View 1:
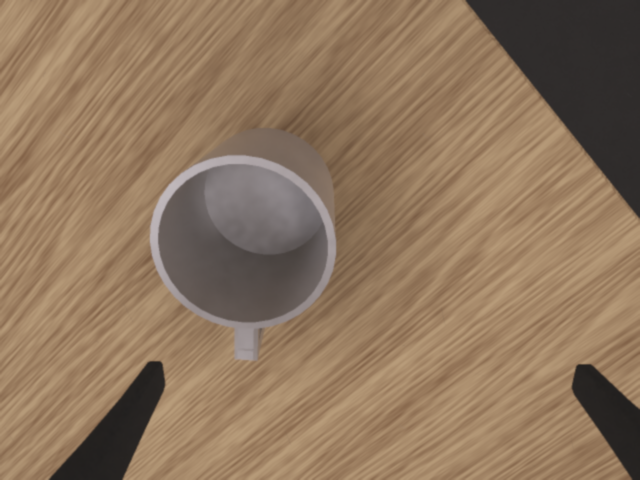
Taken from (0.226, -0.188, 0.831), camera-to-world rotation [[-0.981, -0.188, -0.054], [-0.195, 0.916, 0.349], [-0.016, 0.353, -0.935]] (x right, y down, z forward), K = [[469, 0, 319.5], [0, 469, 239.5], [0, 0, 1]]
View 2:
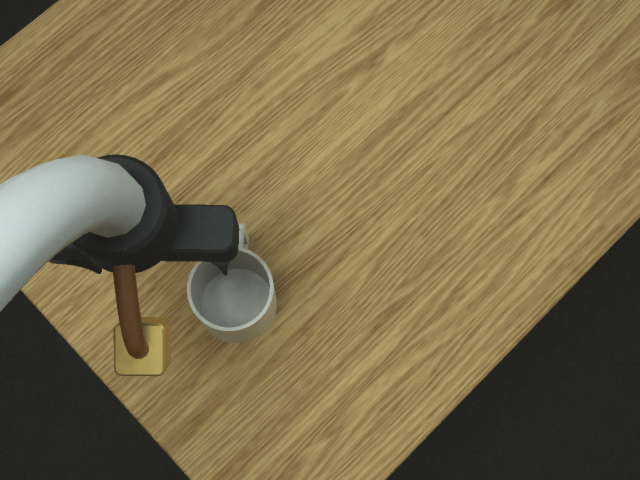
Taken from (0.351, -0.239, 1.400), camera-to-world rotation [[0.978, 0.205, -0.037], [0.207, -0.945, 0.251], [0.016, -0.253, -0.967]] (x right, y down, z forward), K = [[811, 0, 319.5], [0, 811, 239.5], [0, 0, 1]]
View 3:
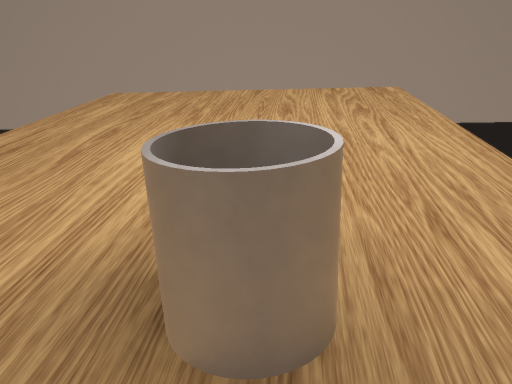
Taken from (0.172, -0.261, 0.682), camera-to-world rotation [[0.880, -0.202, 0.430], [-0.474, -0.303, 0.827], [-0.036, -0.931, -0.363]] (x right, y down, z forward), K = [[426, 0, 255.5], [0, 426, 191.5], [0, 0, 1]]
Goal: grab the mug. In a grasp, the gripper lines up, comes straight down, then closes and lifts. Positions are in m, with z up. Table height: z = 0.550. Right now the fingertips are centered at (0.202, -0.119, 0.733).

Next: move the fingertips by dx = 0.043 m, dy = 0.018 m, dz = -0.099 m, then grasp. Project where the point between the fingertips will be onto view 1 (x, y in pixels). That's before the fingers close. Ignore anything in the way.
(249, 256)

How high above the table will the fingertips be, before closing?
0.085 m

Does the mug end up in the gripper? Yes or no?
Yes

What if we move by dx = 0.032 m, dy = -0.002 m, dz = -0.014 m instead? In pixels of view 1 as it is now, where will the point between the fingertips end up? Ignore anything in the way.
(248, 317)
